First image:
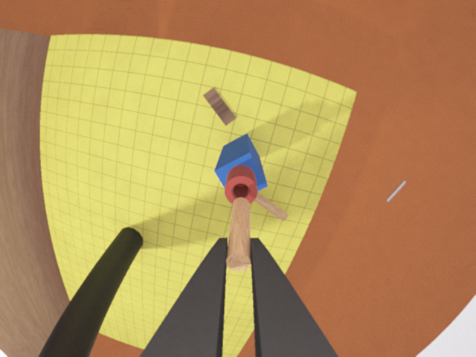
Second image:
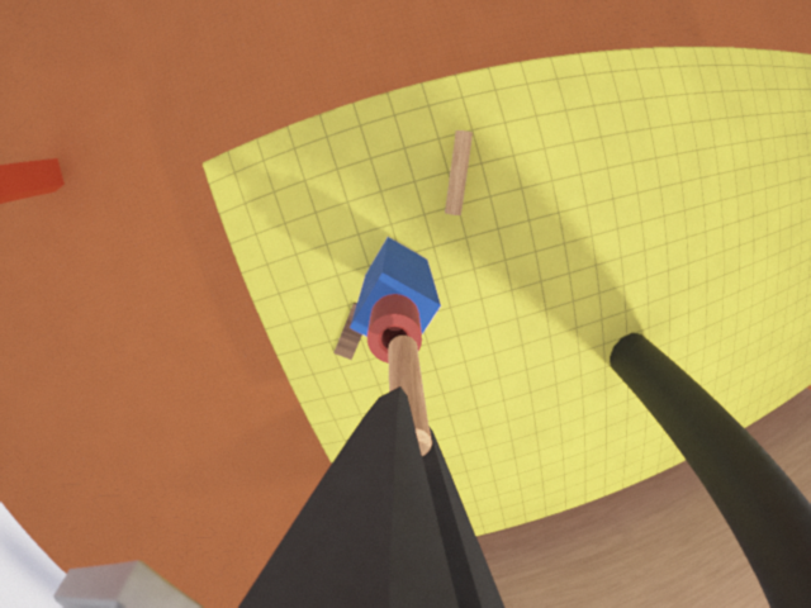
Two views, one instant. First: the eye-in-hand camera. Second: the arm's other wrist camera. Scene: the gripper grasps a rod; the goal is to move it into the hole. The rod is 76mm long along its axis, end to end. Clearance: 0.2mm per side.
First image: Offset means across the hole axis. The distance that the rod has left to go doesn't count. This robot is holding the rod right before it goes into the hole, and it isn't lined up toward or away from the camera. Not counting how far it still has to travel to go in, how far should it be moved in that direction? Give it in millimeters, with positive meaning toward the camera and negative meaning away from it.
+6 mm

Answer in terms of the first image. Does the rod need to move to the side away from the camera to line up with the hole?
No

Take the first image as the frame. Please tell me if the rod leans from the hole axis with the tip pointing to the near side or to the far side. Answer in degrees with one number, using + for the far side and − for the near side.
-1
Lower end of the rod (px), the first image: (241, 205)
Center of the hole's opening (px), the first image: (241, 191)
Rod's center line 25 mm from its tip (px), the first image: (240, 219)
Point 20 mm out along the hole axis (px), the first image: (240, 201)
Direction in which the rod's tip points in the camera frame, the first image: [0.04, -0.36, 0.93]
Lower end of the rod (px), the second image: (403, 348)
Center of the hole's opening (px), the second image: (394, 340)
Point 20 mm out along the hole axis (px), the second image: (394, 356)
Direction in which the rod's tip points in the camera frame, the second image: [-0.04, -0.34, 0.94]
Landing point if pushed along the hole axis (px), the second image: (402, 335)
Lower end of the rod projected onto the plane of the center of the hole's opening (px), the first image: (241, 197)

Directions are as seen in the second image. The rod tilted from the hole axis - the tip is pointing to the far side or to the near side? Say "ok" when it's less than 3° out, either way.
ok

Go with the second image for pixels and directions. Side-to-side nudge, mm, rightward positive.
-5 mm

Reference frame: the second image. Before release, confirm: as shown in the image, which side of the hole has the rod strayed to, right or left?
Right
